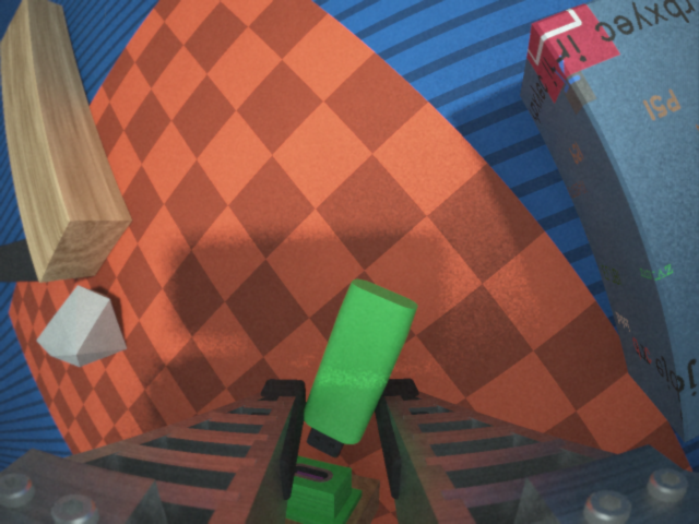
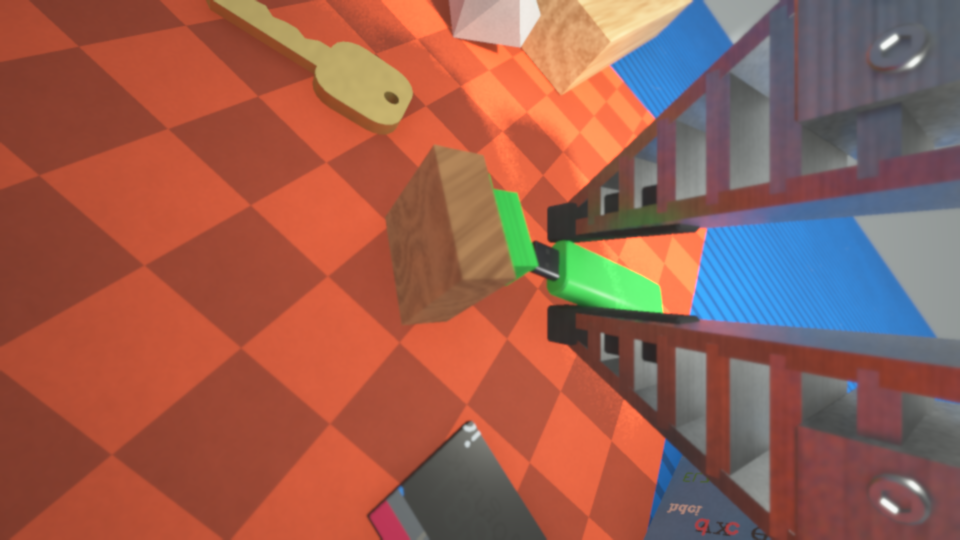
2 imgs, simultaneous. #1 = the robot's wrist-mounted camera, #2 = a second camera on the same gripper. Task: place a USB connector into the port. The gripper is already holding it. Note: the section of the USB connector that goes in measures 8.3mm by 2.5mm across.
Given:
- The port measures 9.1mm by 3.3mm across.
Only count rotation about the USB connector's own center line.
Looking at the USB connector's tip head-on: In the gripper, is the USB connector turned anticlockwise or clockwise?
anticlockwise
